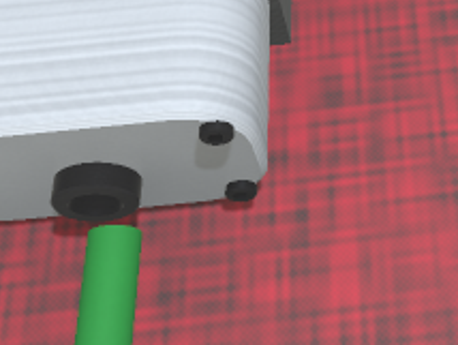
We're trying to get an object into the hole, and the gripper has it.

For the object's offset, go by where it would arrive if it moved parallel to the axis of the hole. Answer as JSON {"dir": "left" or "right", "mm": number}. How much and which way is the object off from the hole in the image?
{"dir": "right", "mm": 3.6}

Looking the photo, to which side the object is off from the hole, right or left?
Right

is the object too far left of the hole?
no

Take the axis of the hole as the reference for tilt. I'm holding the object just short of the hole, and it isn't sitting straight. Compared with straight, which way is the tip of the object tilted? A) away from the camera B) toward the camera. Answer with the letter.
B

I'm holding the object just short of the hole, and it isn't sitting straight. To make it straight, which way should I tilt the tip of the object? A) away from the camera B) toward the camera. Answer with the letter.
A
